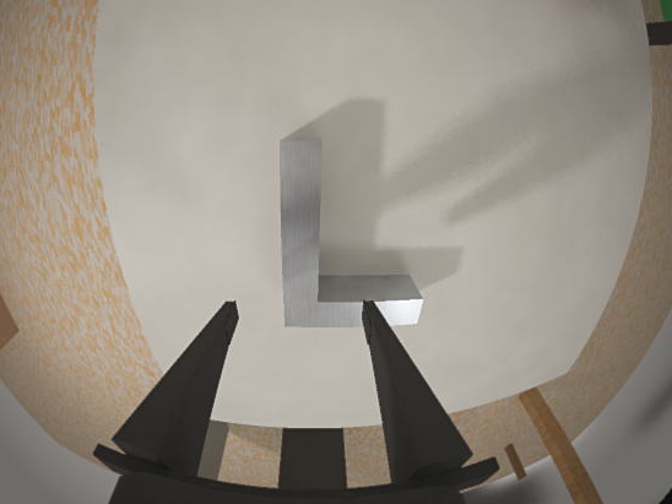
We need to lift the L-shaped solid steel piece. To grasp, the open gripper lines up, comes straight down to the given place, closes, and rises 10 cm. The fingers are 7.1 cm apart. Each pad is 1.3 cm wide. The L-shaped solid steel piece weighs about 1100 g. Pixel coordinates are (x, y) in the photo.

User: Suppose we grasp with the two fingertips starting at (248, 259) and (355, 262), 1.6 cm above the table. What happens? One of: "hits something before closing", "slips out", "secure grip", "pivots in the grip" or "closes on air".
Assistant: secure grip
